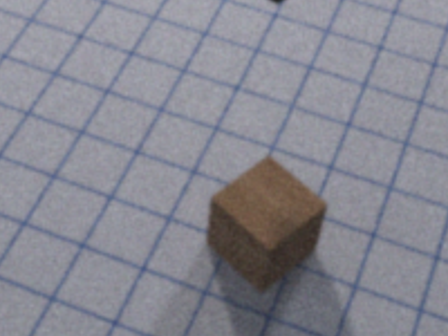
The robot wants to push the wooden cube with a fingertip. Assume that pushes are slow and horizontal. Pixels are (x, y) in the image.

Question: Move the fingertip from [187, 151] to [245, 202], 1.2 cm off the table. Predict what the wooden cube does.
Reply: It slides along with almost no turn.
